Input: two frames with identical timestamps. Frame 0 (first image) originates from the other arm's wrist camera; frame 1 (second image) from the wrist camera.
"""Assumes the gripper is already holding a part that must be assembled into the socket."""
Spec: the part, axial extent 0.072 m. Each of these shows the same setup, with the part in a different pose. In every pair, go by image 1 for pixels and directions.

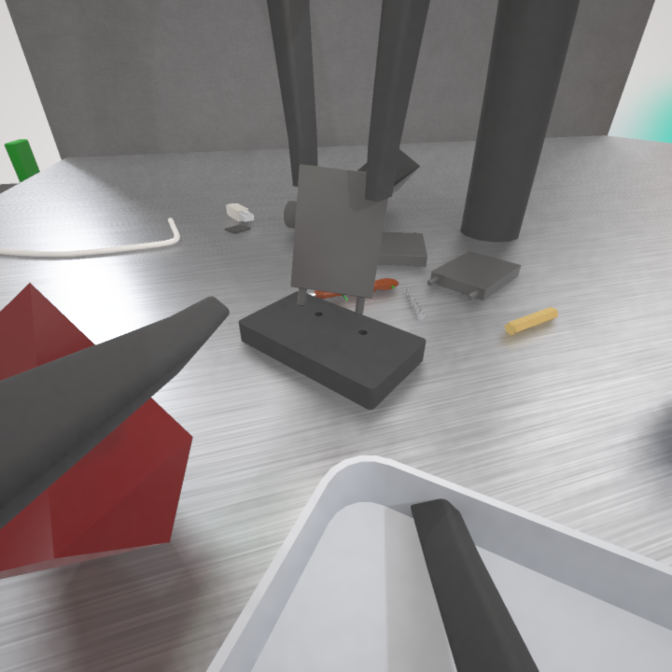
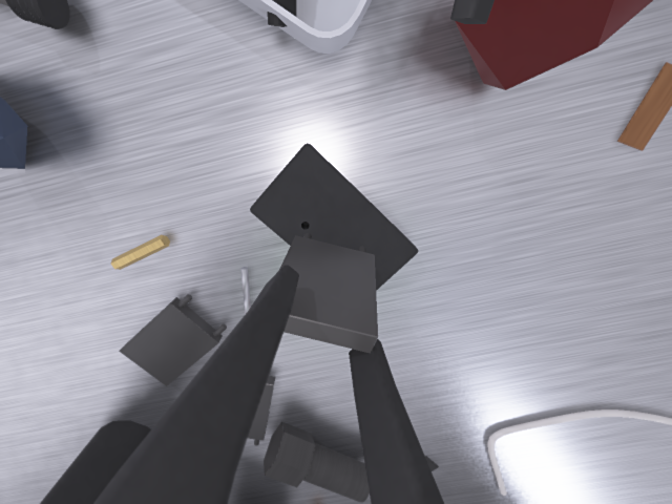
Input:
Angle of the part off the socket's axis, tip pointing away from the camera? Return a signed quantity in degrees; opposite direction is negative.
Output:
-11
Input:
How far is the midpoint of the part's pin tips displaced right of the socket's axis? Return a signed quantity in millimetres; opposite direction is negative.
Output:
-6
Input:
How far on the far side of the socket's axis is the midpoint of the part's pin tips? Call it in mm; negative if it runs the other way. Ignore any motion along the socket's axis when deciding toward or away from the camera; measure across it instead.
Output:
-4
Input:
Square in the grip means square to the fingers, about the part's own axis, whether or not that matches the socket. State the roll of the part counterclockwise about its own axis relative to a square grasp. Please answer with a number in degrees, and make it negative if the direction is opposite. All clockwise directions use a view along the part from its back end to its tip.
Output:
+30
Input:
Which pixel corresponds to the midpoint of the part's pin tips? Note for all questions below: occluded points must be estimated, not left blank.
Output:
x=329, y=309
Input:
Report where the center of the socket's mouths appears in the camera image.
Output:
x=339, y=322

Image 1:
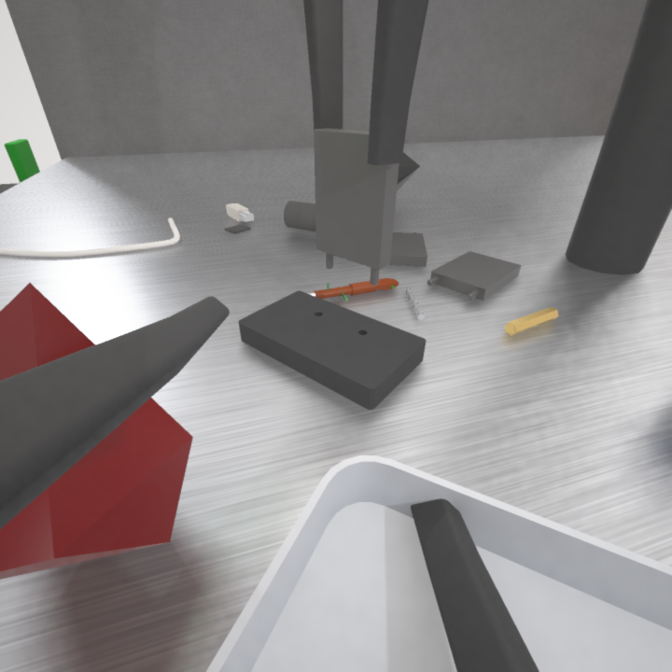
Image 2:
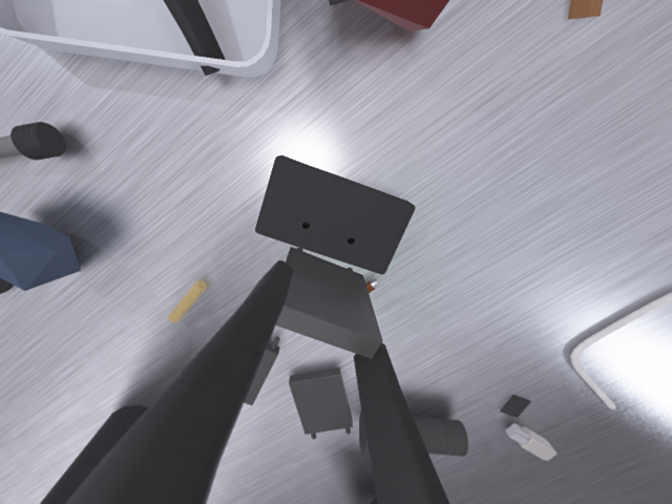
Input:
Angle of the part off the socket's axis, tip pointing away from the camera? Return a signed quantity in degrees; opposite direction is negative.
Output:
0
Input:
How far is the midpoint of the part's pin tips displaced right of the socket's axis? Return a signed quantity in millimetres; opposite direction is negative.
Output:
+6
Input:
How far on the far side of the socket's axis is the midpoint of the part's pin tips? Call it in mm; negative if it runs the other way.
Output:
+8
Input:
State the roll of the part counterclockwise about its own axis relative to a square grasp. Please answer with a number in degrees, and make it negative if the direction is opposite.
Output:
+20
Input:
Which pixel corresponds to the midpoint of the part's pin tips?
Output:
x=350, y=275
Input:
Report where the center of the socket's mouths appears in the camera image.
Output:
x=339, y=322

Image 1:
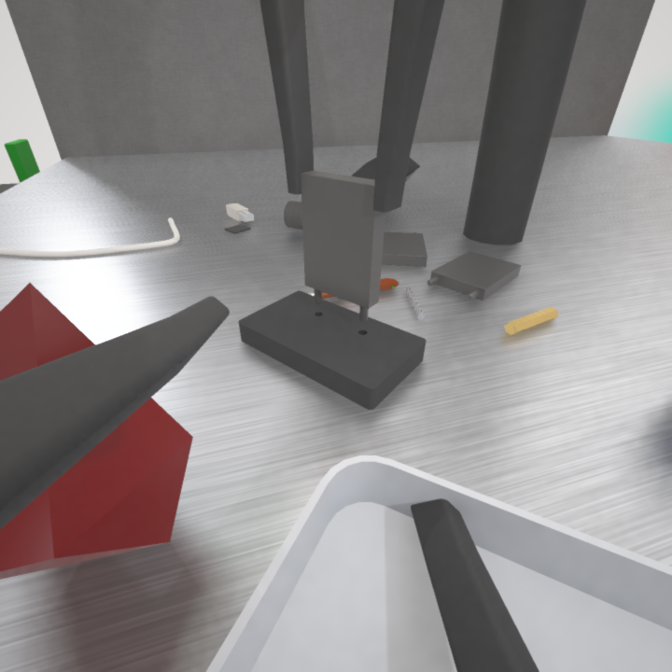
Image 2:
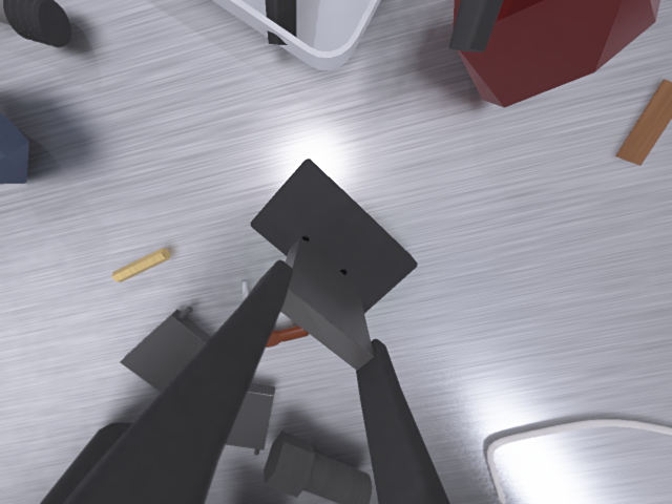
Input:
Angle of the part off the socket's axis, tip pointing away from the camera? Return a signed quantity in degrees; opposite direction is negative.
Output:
0
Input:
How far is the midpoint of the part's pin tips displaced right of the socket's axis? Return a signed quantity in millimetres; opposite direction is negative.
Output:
0
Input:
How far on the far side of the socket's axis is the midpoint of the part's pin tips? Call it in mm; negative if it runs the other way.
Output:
0
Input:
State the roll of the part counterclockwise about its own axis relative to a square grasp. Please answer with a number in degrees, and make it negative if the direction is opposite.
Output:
0
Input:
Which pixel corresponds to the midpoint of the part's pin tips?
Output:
x=340, y=310
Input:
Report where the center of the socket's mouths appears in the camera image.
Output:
x=339, y=322

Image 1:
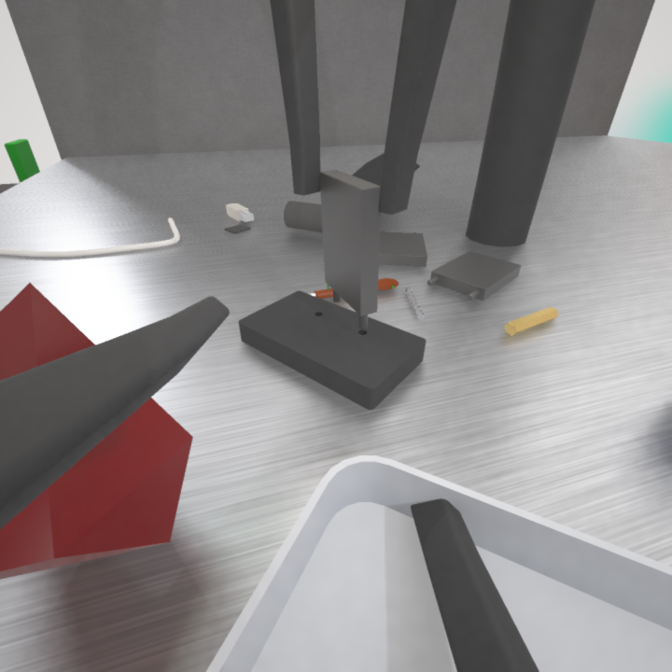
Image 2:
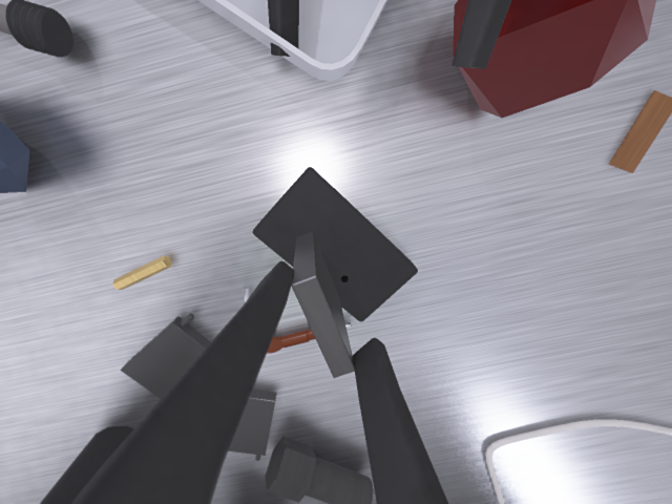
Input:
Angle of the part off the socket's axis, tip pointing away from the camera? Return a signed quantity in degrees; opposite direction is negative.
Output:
+1
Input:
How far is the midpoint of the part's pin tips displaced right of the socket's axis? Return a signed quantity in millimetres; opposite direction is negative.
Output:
+5
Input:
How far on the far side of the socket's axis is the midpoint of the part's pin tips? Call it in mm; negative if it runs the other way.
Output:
-4
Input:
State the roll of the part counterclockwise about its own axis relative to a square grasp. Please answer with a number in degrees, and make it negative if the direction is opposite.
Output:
-27
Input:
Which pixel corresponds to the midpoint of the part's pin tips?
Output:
x=349, y=313
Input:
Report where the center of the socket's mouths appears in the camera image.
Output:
x=339, y=322

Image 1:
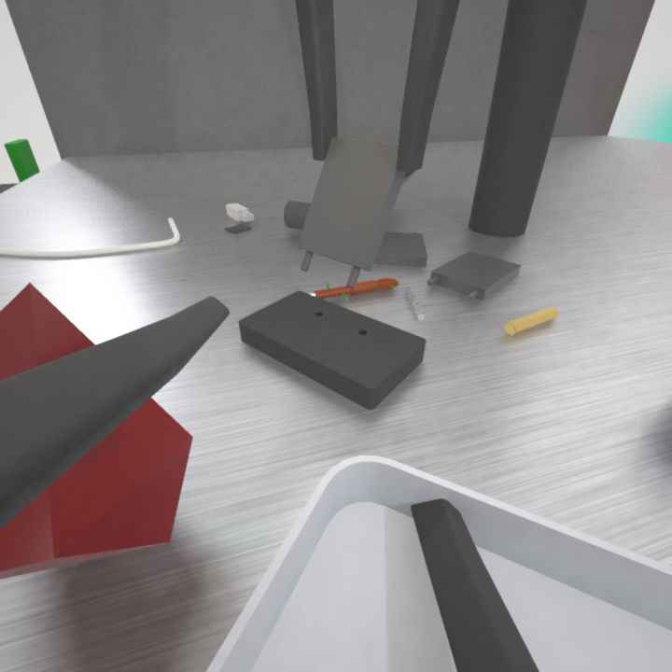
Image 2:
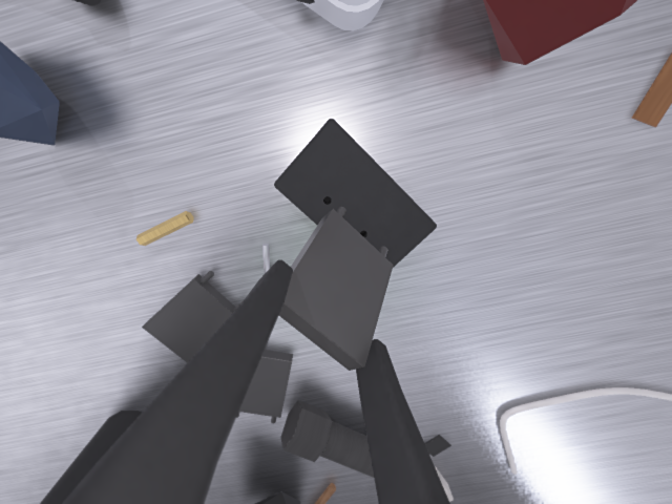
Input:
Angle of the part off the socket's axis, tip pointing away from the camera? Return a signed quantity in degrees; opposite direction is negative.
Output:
-23
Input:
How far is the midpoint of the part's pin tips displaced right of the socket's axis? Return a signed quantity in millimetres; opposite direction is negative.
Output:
-8
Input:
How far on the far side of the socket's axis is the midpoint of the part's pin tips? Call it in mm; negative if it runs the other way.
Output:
0
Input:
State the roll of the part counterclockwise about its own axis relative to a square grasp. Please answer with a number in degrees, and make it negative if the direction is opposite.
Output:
0
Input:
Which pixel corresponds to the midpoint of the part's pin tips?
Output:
x=325, y=278
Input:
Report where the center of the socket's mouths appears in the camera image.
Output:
x=339, y=322
